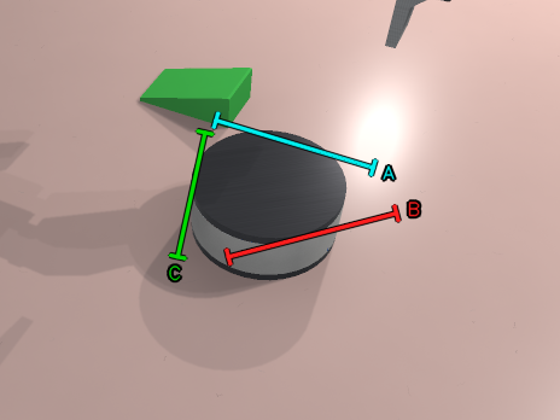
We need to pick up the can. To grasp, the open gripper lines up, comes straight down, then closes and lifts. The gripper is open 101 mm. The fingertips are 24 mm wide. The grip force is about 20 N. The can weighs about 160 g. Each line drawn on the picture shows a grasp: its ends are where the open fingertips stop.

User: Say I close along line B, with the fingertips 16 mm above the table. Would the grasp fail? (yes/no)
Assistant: yes
